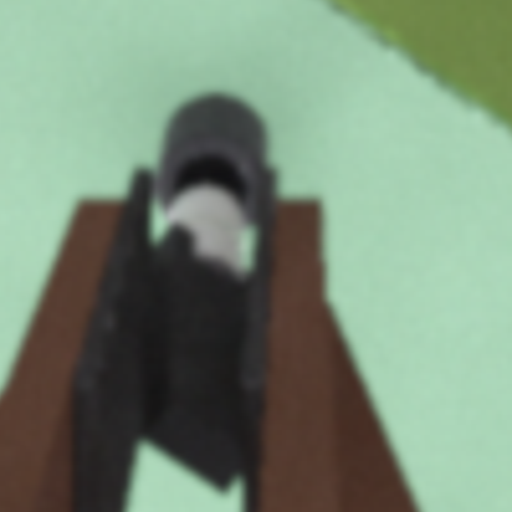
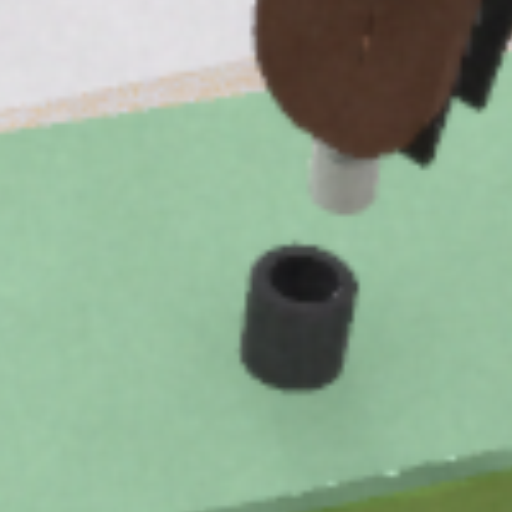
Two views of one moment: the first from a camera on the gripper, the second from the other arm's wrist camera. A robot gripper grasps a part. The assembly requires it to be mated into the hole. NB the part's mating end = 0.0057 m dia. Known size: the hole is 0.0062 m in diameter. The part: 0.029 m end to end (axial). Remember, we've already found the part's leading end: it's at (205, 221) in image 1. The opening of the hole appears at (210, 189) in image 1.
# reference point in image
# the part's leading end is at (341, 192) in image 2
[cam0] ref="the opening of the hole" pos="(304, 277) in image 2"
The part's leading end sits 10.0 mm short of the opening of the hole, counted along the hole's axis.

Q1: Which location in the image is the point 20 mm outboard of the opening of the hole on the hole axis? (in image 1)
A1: (194, 317)
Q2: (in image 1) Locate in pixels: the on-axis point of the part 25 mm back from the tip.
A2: (199, 410)
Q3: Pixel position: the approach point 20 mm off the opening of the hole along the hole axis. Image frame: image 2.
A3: (337, 73)
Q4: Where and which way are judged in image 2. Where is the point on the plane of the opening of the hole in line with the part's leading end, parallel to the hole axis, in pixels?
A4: (324, 289)
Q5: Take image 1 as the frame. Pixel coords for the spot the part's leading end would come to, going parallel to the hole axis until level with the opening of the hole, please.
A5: (212, 164)
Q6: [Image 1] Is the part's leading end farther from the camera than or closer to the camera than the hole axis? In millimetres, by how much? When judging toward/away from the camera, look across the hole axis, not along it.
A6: closer, 2 mm
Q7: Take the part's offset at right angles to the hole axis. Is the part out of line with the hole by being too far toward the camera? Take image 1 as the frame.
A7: Yes
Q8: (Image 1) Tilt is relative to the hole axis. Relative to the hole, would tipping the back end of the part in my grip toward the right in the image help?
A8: No
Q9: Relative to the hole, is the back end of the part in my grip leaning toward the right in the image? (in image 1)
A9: Yes
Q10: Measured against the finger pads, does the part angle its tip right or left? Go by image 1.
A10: left
